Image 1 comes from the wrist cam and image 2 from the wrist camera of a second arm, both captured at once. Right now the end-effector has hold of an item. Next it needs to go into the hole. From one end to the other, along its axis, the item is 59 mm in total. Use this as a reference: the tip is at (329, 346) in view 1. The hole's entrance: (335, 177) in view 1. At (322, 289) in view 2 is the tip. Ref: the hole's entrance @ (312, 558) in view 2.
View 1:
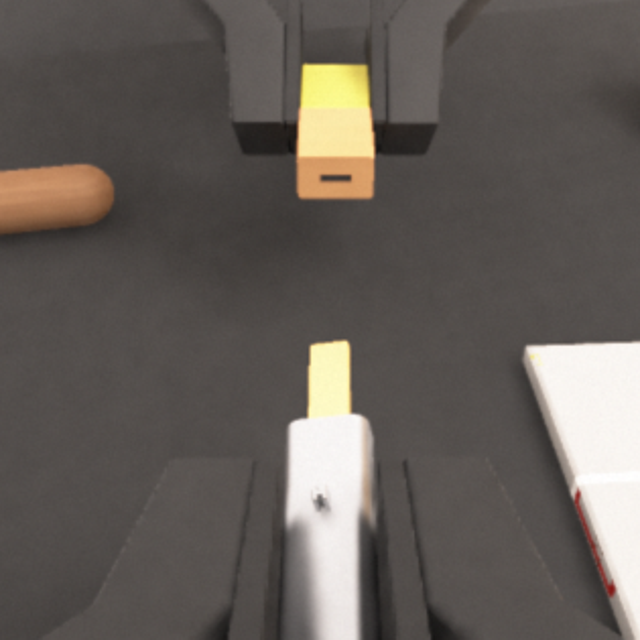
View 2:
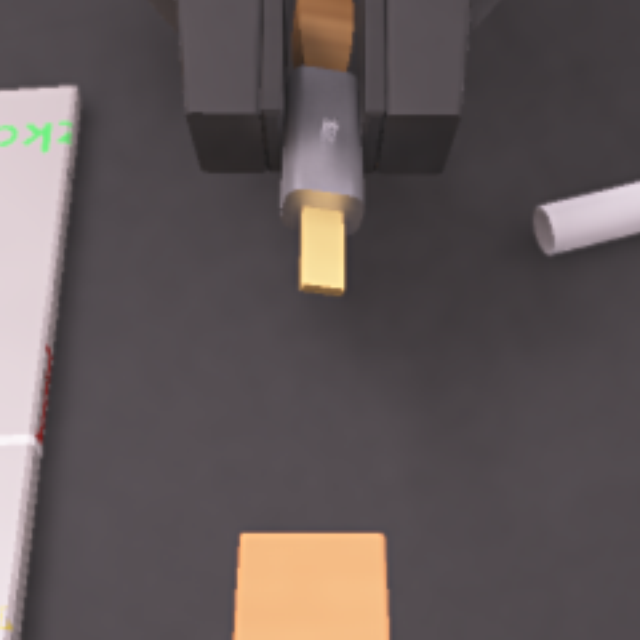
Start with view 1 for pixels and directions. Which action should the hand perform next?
Turn the item 10.2° clockwise, as seen from its rear end. Shift the item 0.8 mm right and 0.8 mm to the near side. Then guide it straight in.
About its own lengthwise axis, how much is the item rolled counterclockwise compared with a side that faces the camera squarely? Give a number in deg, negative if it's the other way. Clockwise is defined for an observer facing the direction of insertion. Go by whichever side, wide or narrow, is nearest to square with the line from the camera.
+10.2
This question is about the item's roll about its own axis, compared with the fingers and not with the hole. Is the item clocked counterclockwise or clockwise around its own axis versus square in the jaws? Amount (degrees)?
counterclockwise, 10.2°
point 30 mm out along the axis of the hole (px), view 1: (337, 354)
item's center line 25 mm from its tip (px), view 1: (329, 581)
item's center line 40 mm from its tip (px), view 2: (322, 50)
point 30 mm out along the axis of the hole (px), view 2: (314, 271)
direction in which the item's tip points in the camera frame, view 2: [0.00, 0.73, -0.69]
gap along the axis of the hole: 28.3 mm
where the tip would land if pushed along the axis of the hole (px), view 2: (322, 563)
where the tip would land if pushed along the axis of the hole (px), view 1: (330, 181)
